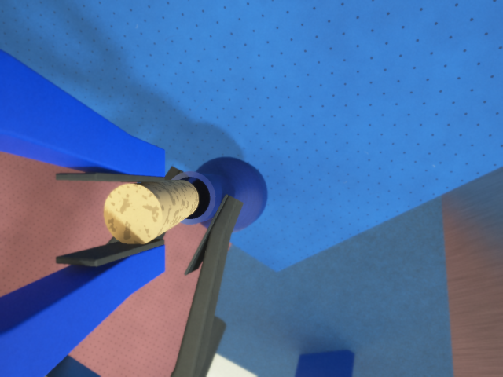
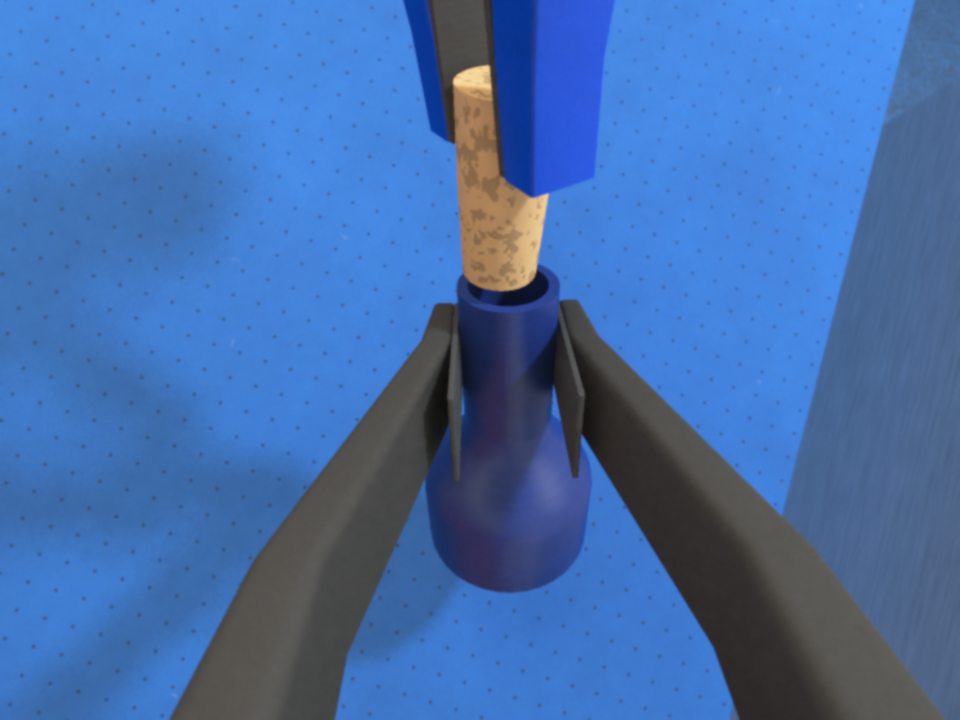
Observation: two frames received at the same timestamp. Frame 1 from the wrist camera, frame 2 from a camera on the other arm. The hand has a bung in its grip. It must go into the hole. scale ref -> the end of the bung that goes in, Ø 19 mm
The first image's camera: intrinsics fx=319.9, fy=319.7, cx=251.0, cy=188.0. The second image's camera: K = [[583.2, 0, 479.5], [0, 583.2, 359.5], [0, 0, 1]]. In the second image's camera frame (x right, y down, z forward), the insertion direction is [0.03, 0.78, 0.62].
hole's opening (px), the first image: [189, 198]
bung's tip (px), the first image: [180, 198]
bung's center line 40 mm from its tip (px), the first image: [134, 214]
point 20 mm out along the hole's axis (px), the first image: [171, 199]
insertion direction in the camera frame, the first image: [0.16, 0.00, 0.99]
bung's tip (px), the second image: [499, 268]
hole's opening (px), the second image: [508, 284]
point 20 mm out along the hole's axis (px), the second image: [508, 204]
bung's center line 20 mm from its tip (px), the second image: [503, 188]
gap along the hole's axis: 5 mm
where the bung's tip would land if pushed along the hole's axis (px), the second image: [499, 286]
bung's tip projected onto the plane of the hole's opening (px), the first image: [184, 198]

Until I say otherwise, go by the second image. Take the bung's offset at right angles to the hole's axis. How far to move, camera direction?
1 mm away from the camera.

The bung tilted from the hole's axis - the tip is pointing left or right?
left

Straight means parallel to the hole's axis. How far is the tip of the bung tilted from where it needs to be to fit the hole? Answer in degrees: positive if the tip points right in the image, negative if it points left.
-3°

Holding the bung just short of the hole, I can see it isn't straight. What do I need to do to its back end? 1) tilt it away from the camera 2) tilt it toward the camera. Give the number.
1

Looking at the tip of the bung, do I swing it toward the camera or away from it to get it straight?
Toward
